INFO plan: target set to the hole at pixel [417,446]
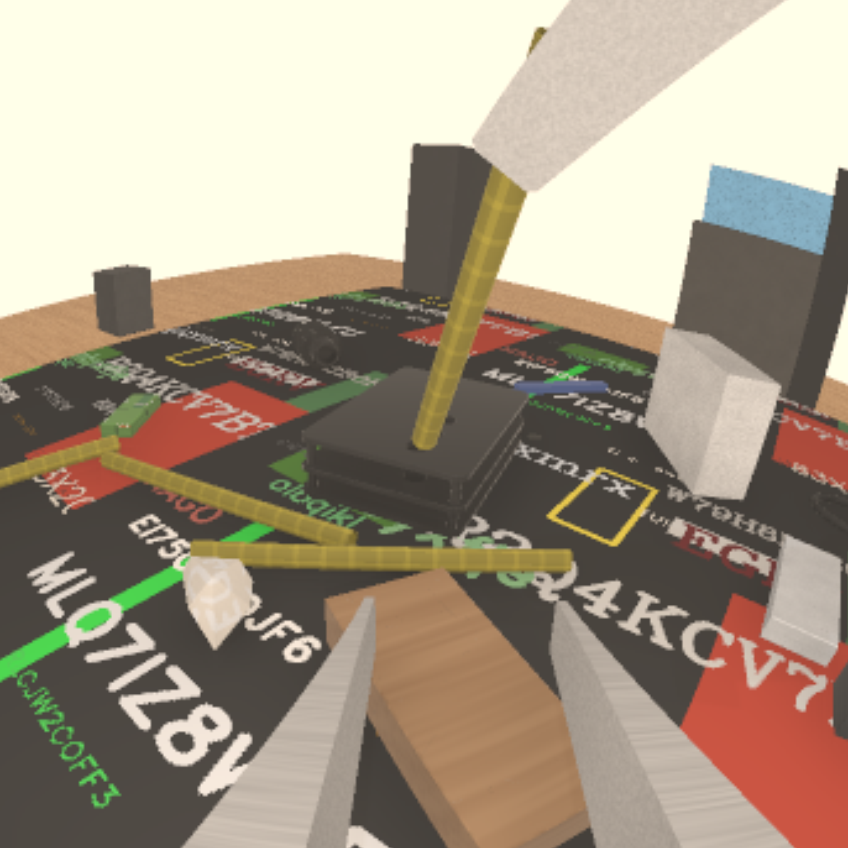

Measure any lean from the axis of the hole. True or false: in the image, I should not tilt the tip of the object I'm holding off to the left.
True

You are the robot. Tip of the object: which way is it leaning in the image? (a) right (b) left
b

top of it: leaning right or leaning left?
right

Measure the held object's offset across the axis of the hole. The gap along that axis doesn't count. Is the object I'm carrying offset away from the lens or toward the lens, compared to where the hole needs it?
It's offset toward the lens.

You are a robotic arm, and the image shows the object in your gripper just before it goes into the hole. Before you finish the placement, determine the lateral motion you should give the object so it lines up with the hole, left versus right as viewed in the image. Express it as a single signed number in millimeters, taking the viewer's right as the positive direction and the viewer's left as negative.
-3 mm

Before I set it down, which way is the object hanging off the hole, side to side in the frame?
Right

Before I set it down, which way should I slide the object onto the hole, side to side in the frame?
Left

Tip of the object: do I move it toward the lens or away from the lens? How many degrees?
Toward the lens, 32°

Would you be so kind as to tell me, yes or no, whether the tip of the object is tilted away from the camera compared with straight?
Yes

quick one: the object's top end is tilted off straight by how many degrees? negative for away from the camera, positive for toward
+32°
